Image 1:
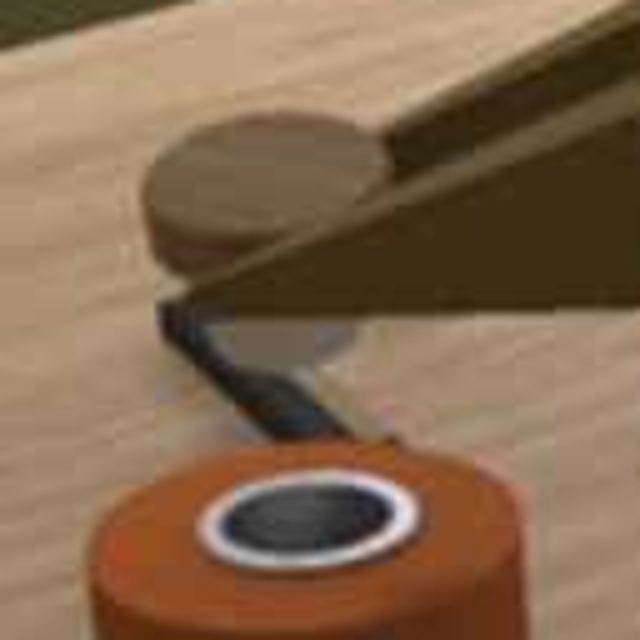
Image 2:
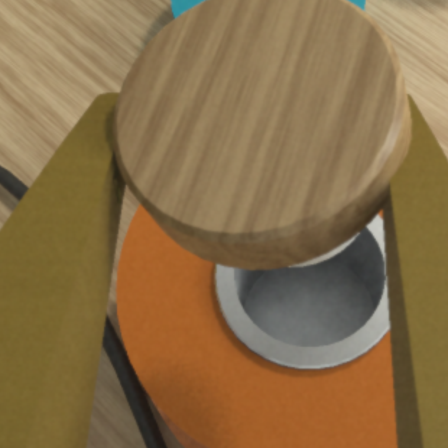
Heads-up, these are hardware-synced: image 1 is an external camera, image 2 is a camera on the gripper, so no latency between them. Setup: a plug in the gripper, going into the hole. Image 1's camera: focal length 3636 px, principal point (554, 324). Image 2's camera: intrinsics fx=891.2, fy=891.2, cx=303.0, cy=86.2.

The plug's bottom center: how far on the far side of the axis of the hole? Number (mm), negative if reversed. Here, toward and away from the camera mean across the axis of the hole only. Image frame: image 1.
-2.1

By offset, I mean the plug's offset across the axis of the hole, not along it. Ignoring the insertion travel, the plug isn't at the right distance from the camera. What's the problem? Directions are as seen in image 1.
It's too close to the camera.

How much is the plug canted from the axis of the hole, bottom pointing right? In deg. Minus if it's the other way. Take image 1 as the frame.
2.7

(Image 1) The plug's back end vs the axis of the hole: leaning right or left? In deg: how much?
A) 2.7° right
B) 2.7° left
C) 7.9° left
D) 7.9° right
B

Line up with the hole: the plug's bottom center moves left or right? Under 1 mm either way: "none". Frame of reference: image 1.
none

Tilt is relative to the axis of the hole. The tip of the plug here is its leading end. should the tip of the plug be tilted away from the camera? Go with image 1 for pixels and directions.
no

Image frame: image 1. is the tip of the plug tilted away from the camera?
yes
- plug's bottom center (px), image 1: (287, 329)
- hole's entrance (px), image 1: (307, 518)
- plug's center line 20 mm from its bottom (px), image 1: (272, 226)
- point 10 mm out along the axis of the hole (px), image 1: (303, 464)
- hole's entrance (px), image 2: (309, 271)
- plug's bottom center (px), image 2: (297, 193)
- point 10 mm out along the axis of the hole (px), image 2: (310, 252)
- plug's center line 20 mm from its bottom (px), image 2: (270, 135)
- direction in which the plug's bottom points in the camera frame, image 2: [0.19, 0.52, 0.83]
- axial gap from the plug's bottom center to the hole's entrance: 35.5 mm
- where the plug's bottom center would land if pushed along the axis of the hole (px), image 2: (298, 271)
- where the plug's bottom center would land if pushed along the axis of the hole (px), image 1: (305, 523)

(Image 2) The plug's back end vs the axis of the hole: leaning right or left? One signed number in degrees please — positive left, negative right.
11.0

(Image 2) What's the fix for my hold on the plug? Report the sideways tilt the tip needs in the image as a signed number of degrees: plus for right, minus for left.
-11.0°

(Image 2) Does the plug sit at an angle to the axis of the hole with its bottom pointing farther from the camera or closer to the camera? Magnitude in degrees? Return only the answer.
0.4° farther
